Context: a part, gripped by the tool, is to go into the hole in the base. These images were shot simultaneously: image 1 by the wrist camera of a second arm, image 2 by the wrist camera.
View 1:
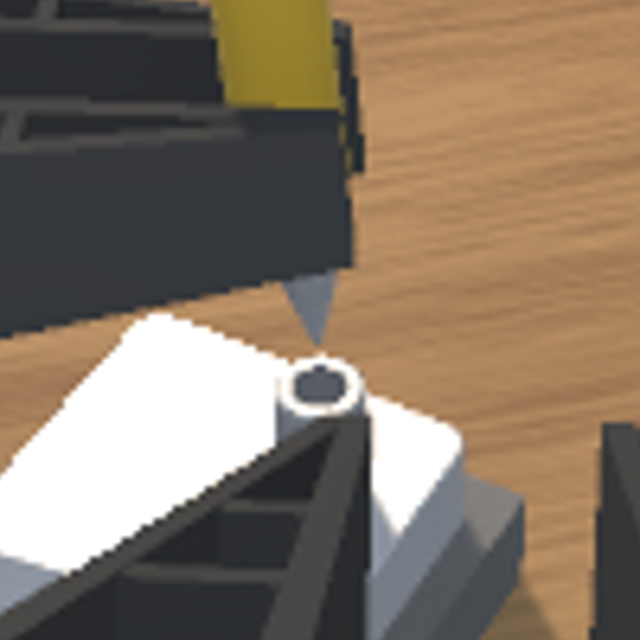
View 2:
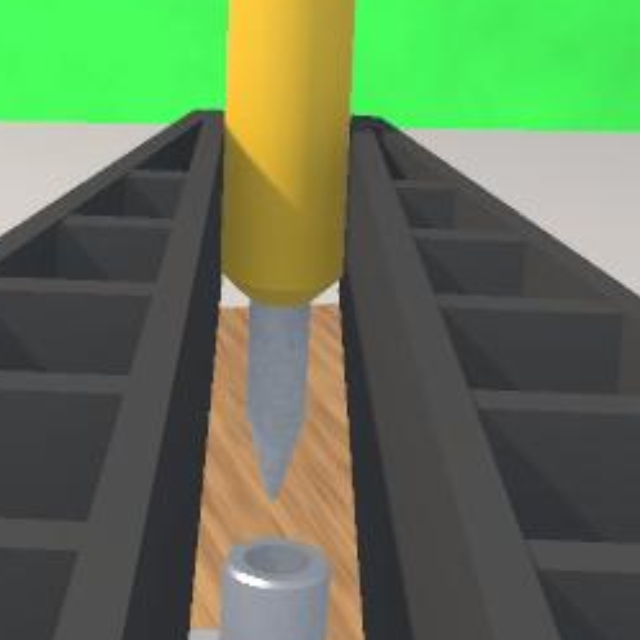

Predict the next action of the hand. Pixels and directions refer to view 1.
Swing the part's back end 4° right, pivoting on its tip. Move the part 1 mm to the near side. Then slide it straight in.

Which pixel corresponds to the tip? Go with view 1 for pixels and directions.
(317, 342)

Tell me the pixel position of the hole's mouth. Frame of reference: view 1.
(319, 386)

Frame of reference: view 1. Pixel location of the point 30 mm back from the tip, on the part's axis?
(279, 71)

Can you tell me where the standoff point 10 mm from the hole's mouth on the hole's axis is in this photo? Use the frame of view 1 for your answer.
(315, 305)

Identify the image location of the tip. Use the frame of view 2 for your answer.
(272, 498)

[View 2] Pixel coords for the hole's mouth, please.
(277, 559)

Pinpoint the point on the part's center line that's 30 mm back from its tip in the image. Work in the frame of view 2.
(287, 123)

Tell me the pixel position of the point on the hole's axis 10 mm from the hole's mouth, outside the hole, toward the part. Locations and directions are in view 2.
(284, 435)

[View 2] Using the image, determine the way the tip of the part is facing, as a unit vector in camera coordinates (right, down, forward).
[-0.04, 0.98, 0.17]

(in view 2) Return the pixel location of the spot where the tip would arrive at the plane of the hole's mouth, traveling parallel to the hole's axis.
(269, 558)

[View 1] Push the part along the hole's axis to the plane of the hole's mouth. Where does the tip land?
(319, 381)
